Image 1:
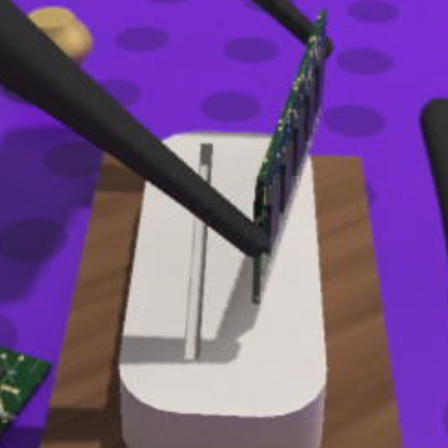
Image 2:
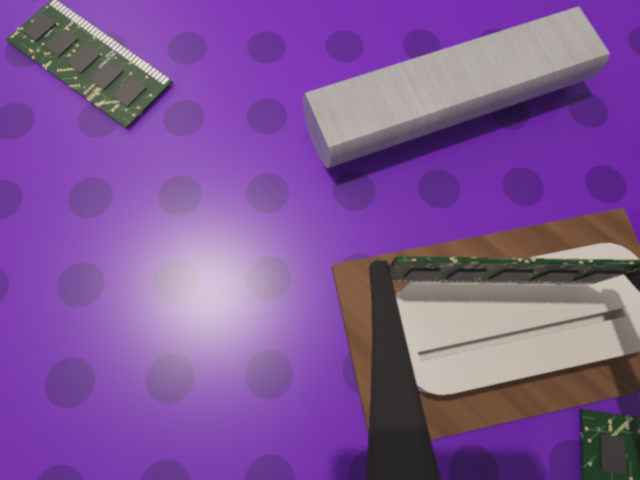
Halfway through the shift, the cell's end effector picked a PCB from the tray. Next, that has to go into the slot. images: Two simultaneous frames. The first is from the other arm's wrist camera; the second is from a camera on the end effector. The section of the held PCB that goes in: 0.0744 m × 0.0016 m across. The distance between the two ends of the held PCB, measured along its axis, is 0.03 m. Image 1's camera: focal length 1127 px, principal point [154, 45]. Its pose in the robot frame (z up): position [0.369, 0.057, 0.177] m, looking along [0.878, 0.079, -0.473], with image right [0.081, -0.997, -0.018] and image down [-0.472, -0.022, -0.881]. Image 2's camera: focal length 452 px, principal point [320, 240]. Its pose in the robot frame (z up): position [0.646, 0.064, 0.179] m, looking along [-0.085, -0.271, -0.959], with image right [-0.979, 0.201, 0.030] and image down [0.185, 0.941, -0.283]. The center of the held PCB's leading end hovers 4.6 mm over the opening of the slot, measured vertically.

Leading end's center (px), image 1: [290, 198]
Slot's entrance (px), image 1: [200, 236]
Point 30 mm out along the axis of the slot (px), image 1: [200, 122]
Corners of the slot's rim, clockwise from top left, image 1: [200, 143], [213, 143], [199, 359], [183, 358]
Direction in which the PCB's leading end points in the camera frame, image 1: [0.02, 0.88, 0.47]
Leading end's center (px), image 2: [485, 281]
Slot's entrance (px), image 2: [523, 334]
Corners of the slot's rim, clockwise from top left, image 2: [417, 351], [622, 308], [625, 316], [420, 361]
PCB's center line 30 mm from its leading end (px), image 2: [526, 260]
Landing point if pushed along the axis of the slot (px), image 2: [481, 283]
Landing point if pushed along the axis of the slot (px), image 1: [289, 214]
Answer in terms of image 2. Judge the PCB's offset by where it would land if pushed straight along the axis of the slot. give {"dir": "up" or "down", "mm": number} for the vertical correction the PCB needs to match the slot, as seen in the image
{"dir": "down", "mm": 21}
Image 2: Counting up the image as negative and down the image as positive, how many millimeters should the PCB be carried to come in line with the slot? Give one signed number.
+21 mm
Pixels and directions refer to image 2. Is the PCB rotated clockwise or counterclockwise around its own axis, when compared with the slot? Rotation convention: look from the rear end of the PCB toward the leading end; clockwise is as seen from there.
Clockwise
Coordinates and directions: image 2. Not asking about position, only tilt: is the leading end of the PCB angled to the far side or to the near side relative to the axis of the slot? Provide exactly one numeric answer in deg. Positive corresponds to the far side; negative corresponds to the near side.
0
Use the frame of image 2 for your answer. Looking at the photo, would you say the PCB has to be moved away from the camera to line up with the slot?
Yes
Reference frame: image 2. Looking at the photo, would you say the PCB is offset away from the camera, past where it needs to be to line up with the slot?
No
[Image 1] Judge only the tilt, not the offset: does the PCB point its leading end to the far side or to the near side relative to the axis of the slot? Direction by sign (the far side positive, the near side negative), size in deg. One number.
0
